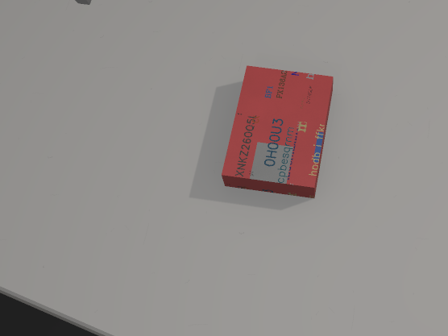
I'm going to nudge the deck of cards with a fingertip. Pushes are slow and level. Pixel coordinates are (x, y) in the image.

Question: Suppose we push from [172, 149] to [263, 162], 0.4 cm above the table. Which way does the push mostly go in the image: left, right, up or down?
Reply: right

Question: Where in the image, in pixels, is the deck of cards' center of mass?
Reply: [279, 130]

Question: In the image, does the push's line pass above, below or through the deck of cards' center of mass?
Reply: Below it

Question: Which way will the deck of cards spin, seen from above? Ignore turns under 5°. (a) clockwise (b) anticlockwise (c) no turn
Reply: b
